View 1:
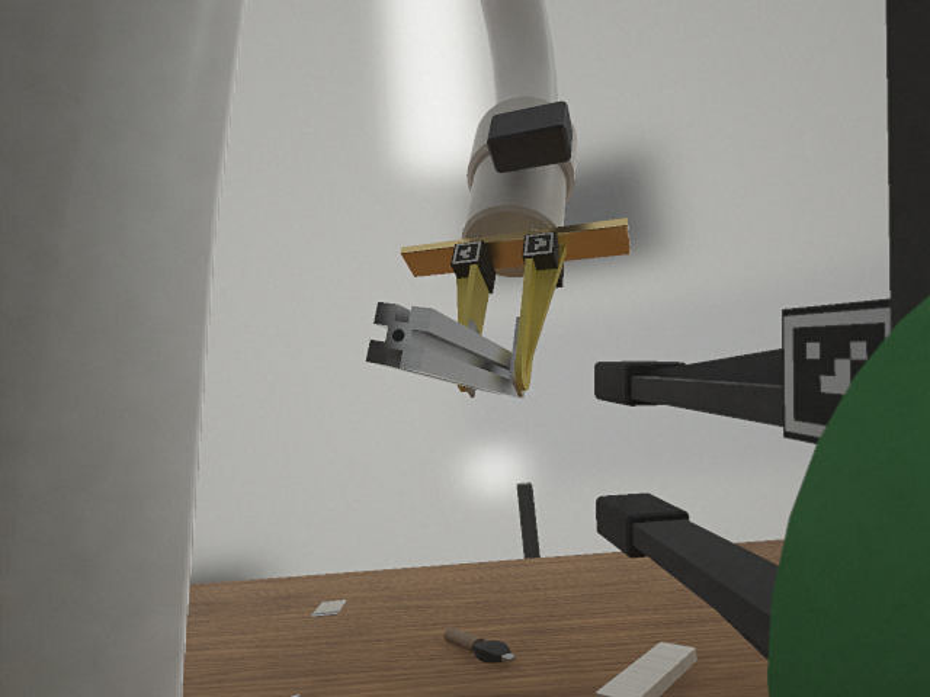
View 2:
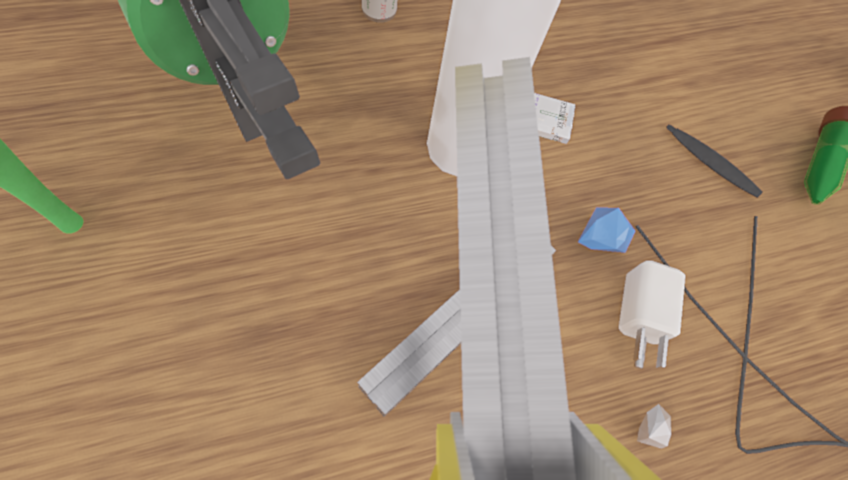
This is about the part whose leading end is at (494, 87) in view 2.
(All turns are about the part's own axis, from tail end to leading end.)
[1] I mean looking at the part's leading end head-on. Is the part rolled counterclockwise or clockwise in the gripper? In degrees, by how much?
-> clockwise, 11°

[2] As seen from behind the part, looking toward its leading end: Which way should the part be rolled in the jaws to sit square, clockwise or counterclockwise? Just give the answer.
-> clockwise

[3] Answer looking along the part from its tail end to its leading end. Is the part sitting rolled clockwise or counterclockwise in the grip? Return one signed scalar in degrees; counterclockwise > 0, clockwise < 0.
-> 11
